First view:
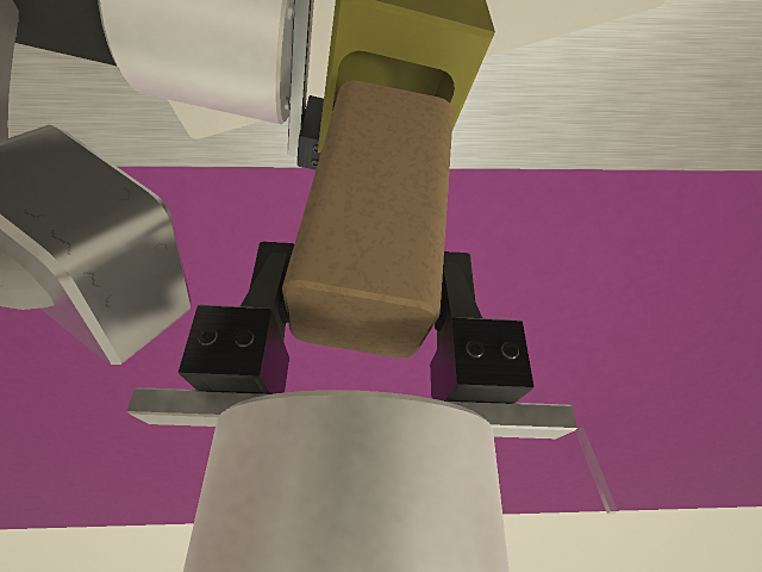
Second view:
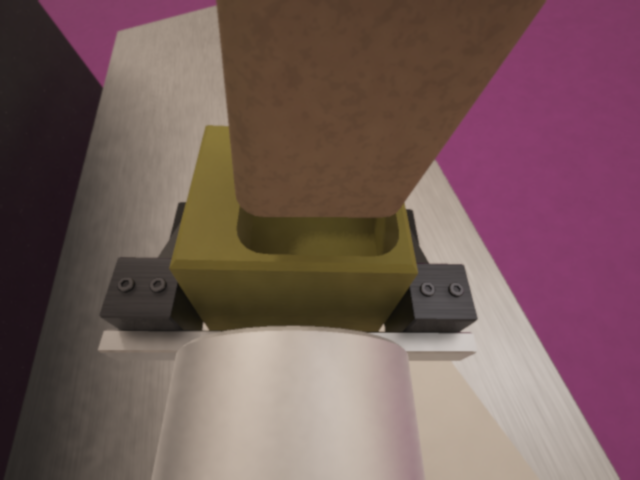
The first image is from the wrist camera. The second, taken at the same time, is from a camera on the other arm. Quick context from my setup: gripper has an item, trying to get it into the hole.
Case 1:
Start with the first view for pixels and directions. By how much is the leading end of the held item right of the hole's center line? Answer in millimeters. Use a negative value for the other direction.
0.7

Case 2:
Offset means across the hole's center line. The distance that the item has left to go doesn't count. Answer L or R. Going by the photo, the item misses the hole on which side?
R

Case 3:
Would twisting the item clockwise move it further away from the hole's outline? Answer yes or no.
No

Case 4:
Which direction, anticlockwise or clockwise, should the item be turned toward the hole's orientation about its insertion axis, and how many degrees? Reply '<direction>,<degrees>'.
clockwise,5

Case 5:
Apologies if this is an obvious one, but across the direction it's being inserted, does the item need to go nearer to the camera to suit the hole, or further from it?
further

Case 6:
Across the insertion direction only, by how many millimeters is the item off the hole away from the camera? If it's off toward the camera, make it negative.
-1.2 mm

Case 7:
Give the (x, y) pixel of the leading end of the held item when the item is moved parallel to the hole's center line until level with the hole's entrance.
[390, 112]

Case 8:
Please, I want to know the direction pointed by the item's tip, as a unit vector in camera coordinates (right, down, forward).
[0.13, -0.86, 0.49]

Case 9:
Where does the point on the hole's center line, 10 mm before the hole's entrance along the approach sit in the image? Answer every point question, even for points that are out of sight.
[388, 131]

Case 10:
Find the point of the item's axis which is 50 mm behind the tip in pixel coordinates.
[370, 247]

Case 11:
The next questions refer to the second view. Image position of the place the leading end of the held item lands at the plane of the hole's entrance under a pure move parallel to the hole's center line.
[313, 188]

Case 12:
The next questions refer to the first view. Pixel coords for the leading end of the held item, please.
[390, 135]

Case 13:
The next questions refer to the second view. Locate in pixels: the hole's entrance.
[318, 190]

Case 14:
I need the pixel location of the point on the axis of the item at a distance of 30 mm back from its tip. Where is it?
[343, 34]

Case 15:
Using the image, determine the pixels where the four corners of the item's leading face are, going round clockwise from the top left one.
[242, 94], [374, 103], [399, 215], [240, 214]

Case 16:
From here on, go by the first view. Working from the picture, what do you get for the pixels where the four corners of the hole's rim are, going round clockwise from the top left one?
[341, 45], [461, 74], [424, 168], [326, 149]

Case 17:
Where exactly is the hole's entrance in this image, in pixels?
[388, 115]

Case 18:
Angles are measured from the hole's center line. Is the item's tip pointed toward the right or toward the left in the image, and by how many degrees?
Toward the right, 7°

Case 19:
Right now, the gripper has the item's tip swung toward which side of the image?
Right

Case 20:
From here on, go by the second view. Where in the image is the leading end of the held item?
[316, 151]

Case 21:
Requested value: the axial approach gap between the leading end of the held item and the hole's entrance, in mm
13.8 mm

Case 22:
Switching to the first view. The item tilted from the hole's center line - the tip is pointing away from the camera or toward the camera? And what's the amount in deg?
toward, 4°

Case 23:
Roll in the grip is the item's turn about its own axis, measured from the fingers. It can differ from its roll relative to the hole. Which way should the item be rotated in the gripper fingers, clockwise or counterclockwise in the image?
Counterclockwise

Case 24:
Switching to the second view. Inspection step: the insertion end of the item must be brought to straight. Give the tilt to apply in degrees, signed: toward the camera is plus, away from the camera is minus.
5°

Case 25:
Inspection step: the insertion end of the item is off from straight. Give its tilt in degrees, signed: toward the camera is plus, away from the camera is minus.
-5°
